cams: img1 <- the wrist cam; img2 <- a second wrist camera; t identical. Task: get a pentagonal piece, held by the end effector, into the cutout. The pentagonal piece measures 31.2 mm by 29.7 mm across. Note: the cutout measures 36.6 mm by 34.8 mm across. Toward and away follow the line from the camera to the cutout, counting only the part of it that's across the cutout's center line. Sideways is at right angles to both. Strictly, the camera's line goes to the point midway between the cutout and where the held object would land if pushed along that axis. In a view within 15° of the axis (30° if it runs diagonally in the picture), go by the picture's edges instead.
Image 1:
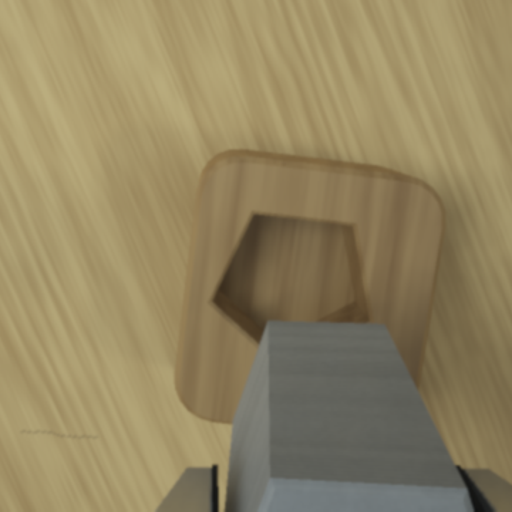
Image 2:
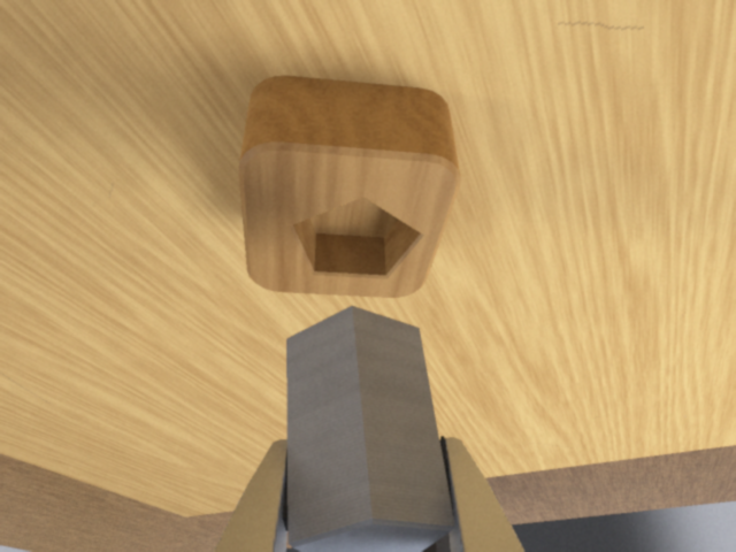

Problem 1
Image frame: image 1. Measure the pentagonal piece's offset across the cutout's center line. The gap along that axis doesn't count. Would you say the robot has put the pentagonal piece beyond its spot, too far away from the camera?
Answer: Yes

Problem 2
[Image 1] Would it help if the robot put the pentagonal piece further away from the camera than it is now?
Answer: No

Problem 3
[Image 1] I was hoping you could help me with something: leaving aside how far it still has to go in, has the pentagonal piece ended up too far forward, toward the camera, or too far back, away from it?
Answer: back

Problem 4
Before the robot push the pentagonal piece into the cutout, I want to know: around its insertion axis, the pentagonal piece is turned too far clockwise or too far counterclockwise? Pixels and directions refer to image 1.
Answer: Too far counterclockwise

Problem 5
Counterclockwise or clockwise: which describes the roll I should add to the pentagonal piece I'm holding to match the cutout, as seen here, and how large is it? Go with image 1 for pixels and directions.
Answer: Clockwise, 7°.

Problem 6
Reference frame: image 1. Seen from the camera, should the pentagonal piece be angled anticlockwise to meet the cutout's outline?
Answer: No

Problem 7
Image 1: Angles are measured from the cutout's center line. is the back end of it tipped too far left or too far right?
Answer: left

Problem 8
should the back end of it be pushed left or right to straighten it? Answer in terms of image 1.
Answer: right

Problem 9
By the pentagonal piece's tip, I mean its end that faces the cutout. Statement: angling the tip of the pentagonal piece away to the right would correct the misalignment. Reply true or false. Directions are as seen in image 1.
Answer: false
